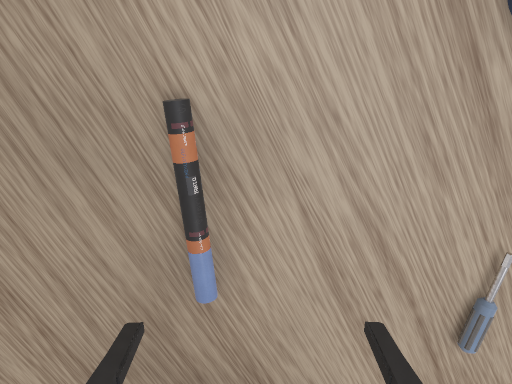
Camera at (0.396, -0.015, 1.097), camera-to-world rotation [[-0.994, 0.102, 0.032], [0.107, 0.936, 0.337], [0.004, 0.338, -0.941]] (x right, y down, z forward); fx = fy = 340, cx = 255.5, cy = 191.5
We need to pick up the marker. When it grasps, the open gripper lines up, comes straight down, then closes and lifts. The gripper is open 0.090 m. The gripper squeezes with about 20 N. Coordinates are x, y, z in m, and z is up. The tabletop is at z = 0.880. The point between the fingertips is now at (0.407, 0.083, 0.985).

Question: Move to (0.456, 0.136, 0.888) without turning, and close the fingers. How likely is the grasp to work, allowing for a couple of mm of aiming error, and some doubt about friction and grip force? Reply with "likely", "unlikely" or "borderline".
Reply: borderline
